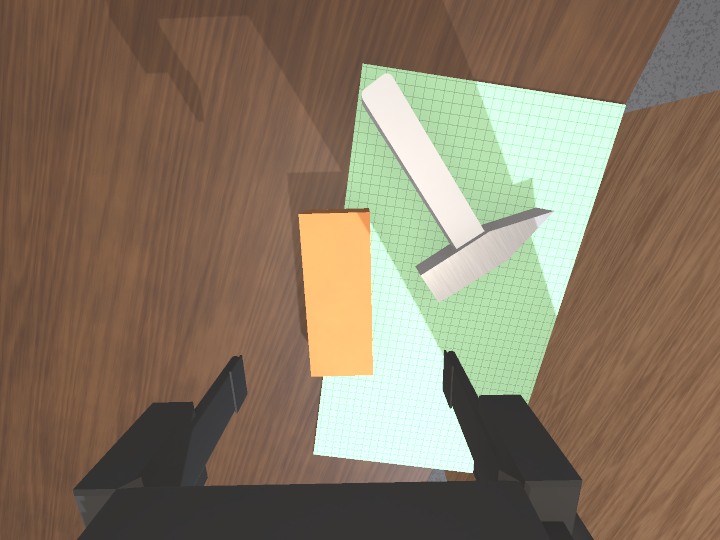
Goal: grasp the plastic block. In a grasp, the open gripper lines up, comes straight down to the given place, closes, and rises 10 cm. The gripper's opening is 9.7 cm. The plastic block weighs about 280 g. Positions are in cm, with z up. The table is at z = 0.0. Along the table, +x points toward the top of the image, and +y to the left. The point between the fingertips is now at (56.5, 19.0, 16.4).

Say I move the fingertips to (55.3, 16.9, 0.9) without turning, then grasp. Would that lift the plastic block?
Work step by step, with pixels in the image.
Open fingertips: (324, 291) and (426, 288)
Their height above the table: 0.9 cm
Way in: a finger hits the plastic block at (321, 312).
Answer: No.
